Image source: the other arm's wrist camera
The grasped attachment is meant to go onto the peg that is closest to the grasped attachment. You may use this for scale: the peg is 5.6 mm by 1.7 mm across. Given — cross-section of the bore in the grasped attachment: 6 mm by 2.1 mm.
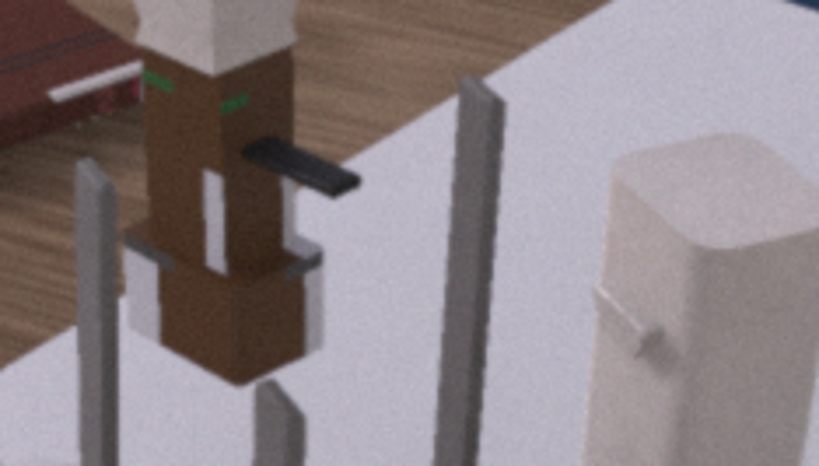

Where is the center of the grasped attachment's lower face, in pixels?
(225, 338)

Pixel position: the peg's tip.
(280, 395)

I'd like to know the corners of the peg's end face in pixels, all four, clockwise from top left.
(262, 380), (272, 378), (299, 411), (289, 413)

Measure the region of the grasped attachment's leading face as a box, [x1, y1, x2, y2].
[124, 288, 328, 392]

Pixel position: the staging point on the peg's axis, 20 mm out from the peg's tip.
(288, 163)

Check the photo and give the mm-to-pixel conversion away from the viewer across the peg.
7.6

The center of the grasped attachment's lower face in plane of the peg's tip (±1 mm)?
No

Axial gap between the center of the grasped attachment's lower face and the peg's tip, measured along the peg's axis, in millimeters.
5.4 mm

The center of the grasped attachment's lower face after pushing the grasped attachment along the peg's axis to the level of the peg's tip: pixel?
(224, 398)

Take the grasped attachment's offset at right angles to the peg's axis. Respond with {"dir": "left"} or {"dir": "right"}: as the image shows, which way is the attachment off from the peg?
{"dir": "left"}

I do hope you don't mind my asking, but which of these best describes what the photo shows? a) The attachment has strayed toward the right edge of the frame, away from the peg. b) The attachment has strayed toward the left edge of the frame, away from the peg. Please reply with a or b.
b

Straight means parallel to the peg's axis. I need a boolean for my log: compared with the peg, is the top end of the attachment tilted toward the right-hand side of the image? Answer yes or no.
no

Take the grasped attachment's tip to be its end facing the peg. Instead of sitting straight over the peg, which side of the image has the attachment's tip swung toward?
Right

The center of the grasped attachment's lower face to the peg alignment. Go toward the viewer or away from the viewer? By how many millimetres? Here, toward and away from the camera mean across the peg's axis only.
0.5 mm away

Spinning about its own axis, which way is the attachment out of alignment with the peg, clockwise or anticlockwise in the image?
It's out anticlockwise.

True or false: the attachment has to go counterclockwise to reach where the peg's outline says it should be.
False.

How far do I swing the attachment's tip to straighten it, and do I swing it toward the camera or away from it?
3.1°, away from the camera
